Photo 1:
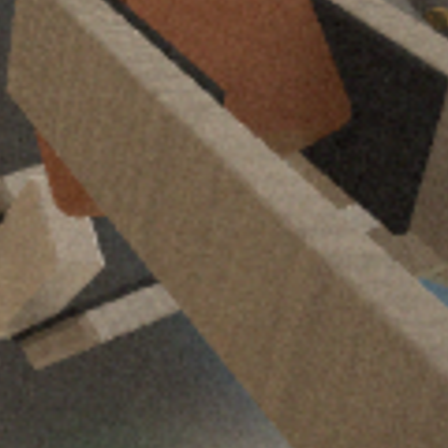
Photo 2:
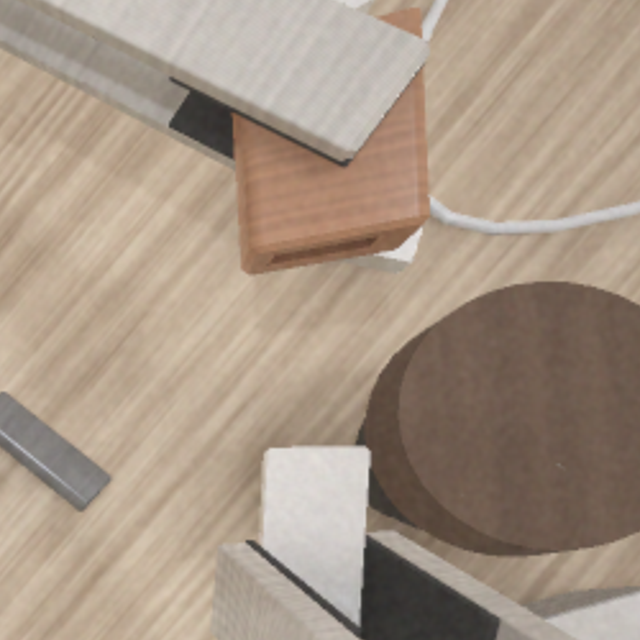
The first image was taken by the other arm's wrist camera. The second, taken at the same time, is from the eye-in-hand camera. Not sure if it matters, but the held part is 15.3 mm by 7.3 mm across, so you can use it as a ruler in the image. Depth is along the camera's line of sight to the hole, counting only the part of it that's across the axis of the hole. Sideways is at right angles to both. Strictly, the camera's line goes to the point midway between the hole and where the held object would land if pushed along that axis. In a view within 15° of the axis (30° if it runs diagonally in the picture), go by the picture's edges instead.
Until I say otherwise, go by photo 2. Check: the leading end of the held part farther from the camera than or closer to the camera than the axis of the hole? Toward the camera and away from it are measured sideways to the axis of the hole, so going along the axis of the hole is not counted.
Closer

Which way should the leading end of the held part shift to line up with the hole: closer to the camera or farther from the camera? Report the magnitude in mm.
Farther, 6.9 mm

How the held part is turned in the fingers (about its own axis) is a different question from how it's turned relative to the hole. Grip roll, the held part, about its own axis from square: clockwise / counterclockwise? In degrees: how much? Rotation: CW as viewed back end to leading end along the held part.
Counterclockwise, 19°

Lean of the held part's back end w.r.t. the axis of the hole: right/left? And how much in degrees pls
Left, 6°

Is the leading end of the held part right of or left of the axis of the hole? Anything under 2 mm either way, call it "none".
Left
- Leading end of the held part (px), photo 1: [67, 219]
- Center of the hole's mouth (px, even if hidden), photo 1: [106, 126]
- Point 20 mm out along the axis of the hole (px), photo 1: [53, 170]
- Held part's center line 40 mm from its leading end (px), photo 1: [4, 295]
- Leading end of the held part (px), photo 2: [314, 448]
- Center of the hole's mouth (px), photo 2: [322, 252]
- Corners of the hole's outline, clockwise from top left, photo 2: [274, 255], [381, 236], [370, 249], [269, 266]
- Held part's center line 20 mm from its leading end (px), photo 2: [308, 560]
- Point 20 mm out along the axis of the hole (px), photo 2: [328, 364]
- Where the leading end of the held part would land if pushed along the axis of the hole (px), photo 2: [303, 247]
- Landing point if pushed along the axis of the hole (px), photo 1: [163, 151]
